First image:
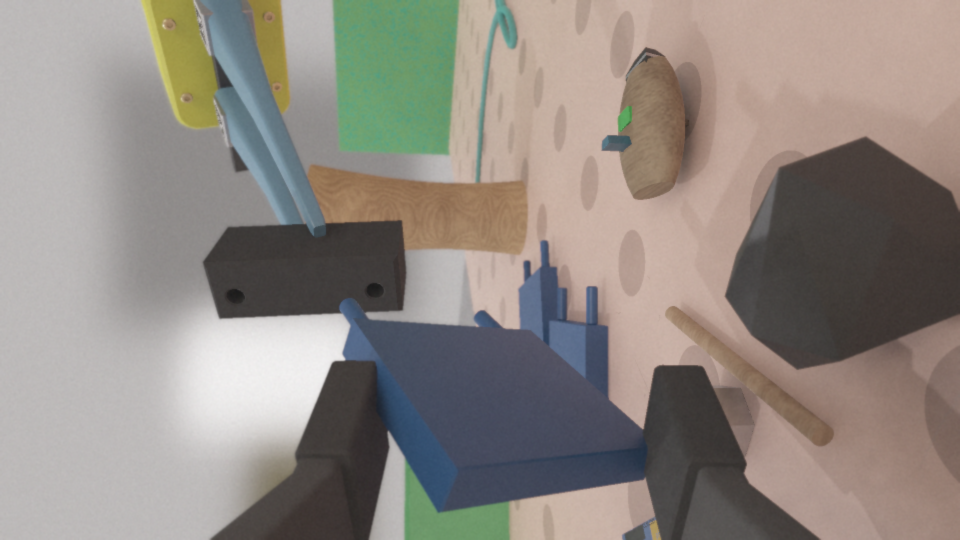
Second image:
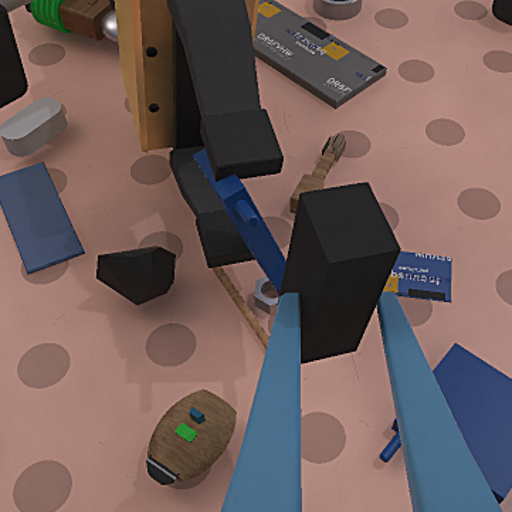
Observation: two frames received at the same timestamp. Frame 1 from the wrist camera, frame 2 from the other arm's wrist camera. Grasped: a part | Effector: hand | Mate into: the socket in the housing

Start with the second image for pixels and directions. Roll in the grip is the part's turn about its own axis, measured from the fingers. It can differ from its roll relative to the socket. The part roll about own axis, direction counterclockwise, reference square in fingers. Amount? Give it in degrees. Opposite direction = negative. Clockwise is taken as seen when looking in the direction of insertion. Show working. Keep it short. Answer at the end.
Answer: Across its leading end, its midline runs from (272, 268) to (283, 262)
Square in the fingers, that would run from (272, 266) to (283, 264)
So it's rolled about 24° clockwise
Answer: -24
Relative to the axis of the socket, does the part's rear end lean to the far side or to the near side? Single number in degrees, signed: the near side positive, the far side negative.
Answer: -25
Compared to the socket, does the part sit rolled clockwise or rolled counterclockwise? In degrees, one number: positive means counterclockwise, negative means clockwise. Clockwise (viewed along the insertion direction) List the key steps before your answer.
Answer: Across its leading end, its midline runs from (272, 268) to (283, 262)
Matched to the socket, that would run from (272, 266) to (283, 264)
So it's rolled about 24° clockwise
Answer: -24
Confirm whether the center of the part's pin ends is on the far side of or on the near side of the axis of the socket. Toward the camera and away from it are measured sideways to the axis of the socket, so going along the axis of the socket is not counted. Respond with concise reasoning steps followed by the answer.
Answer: The second image: leading end at (278, 265), socket at (321, 244)
The first image: leading end at (418, 310), socket at (305, 294)
Let g be the gap along the axis, d the offset away from the second image's camera, and s the offset to the right in the second image
s ≈ -15.7 mm
In the second image it looks -0.8 mm out along the axis: 0.85 g - 0.53 d - 0.02 s = -0.8
In the first image it looks 29.0 mm across the axis (right is positive): 1.0 d + 0.09 s = 29.0
Solving: g = 17.7 mm, d = 30.4 mm
Answer: Far side
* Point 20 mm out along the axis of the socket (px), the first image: (290, 334)
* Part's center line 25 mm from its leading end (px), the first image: (463, 361)
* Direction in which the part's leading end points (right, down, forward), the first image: [-0.50, -0.42, 0.76]
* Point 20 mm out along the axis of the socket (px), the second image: (300, 195)
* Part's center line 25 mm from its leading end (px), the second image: (257, 236)
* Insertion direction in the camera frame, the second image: [0.31, 0.83, -0.47]
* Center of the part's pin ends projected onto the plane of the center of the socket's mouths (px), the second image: (293, 306)
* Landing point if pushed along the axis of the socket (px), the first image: (420, 276)
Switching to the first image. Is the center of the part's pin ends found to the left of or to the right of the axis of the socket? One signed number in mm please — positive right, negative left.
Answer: 31.5
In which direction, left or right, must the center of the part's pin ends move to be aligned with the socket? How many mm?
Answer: 31.5 mm left
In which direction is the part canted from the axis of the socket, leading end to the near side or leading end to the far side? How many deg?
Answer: 9° to the far side
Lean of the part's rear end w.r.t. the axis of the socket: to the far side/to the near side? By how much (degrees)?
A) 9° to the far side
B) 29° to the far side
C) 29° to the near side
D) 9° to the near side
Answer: D
